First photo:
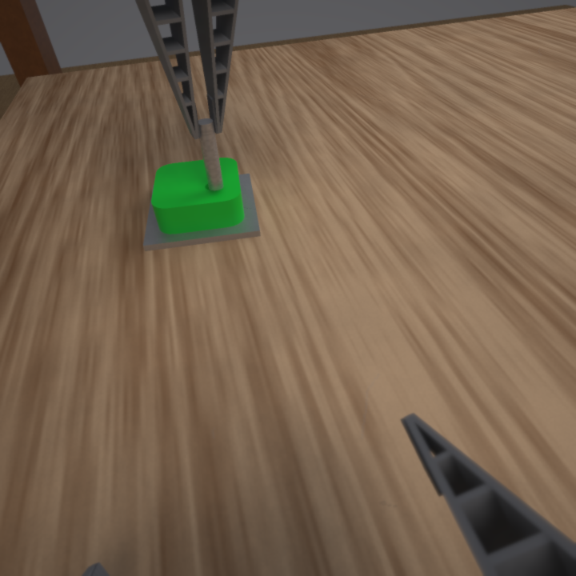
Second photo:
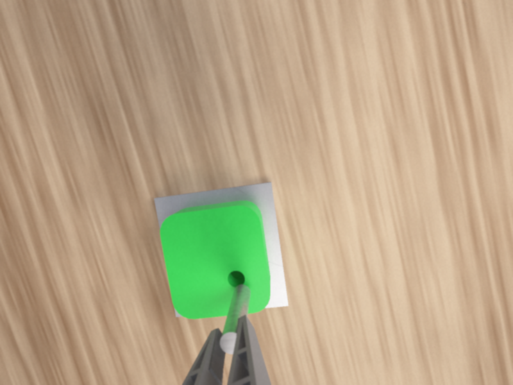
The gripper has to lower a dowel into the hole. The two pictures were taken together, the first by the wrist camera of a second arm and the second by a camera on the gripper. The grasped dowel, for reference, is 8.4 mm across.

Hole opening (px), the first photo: (212, 186)
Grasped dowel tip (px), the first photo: (216, 186)
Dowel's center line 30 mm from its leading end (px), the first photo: (207, 135)
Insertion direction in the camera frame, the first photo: [0.05, 0.74, 0.67]
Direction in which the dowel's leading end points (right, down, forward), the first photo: [0.04, 0.74, 0.67]
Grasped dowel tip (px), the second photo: (242, 292)
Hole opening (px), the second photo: (236, 279)
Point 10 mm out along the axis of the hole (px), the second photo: (233, 288)
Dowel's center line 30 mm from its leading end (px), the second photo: (234, 330)
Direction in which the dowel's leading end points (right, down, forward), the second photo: [0.05, -0.12, 0.99]
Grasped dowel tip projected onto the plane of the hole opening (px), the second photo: (242, 290)
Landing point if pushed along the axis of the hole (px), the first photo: (216, 190)
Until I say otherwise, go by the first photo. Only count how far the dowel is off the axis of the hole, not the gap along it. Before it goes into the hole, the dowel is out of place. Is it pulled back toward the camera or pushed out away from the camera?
Pulled back
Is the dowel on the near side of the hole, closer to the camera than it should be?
Yes
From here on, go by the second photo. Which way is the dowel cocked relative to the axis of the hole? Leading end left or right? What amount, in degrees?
Left, 0.5°
